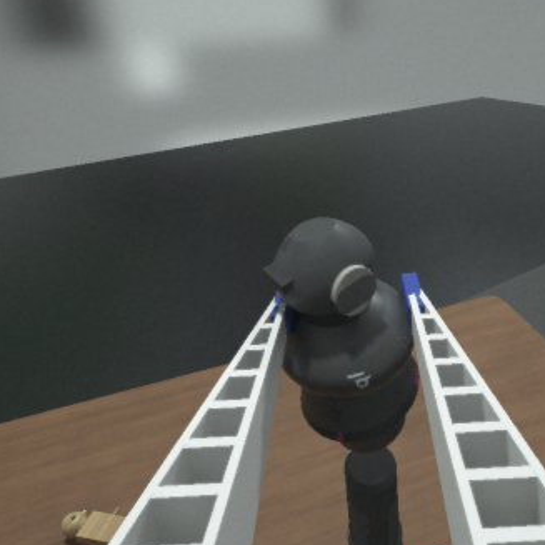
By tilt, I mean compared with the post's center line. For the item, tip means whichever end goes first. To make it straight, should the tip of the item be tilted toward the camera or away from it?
The tip should be tilted 2° toward the camera.

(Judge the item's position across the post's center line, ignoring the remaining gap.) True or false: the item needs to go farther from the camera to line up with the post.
True

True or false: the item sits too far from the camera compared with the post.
False

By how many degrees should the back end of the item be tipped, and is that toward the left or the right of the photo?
10°, toward the right.

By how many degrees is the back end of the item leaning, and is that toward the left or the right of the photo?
10°, toward the left.

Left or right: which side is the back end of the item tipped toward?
Left
